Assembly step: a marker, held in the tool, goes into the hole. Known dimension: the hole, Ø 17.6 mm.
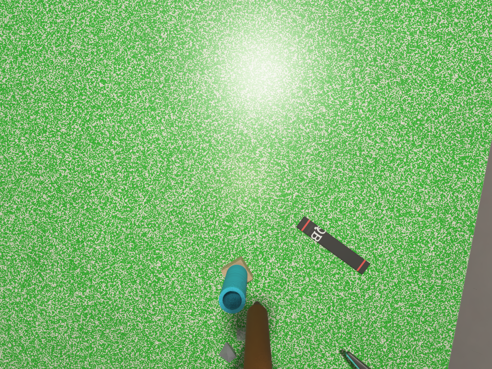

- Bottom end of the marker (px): x=257, y=300
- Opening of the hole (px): x=232, y=300
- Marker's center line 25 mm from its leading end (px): x=257, y=314
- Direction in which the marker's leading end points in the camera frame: [0.03, -0.03, 1.00]
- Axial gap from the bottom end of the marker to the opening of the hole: 7 mm
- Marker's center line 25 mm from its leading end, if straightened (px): x=257, y=314
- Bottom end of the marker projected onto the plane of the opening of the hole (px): x=257, y=297

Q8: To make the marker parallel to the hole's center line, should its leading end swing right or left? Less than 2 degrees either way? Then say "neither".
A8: neither

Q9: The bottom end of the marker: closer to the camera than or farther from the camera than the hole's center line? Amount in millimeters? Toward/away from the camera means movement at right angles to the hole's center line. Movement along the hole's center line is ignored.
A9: 5 mm closer

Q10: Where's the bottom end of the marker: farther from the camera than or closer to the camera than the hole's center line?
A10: Closer
